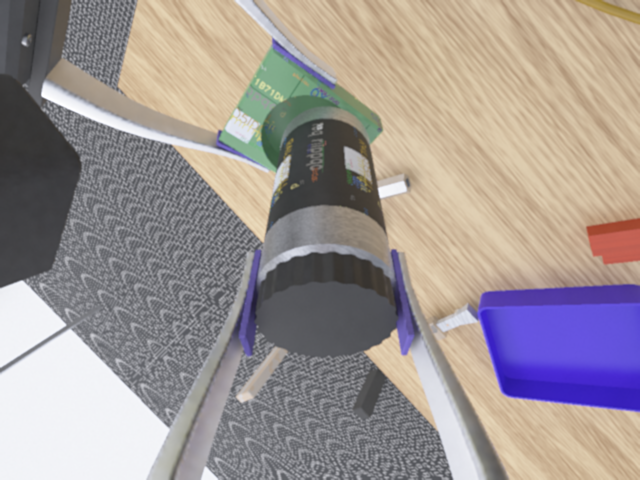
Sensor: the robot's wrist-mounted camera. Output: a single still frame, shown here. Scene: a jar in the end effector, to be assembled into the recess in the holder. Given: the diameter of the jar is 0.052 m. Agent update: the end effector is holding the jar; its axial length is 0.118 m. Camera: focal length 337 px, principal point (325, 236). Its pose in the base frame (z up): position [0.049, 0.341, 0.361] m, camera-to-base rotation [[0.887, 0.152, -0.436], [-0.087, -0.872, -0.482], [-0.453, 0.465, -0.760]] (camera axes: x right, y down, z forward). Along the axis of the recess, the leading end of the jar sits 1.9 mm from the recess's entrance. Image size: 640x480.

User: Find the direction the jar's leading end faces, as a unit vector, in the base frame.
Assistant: [-0.42, 0.28, -0.87]
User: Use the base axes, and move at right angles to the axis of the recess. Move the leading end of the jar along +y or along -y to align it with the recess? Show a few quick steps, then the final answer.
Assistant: Move right ≈ -10.5 mm, along [0.88, -0.13, -0.46]
Move to the far side ≈ -2.3 mm, along [-0.24, -0.95, -0.19]
y: -10.5 × -0.13 + -2.3 × -0.95 = 3.6 mm
Answer: +y
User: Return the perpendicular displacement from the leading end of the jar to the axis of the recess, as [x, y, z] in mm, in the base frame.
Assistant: [-8.7, 3.5, 5.3]
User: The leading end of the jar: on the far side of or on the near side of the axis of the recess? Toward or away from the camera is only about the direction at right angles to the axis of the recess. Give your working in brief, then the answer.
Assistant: Leading end at (325, 147), recess at (307, 142)
Gap along the axis ≈ 1.9 mm
Pushed straight in, it lands at (325, 146)
Its miss has a component of 3.4 px to the far side
Scale that way ≈ 1.51 px/mm
Offset = 3.4 / 1.51 = 2.3 mm
Answer: far side
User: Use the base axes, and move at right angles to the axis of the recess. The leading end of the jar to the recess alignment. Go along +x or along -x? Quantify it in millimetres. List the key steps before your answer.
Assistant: Move right ≈ -10.5 mm, along [0.88, -0.13, -0.46]
Move to the far side ≈ -2.3 mm, along [-0.24, -0.95, -0.19]
x: -10.5 × 0.88 + -2.3 × -0.24 = -8.7 mm
Answer: 8.7 mm -x
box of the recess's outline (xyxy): [261, 95, 354, 180]
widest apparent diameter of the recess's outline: 94 px
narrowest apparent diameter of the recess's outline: 85 px
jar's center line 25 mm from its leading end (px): (325, 171)
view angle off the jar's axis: 30 deg
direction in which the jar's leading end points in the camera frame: [0.00, -0.71, 0.71]
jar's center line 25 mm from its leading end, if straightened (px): (325, 171)
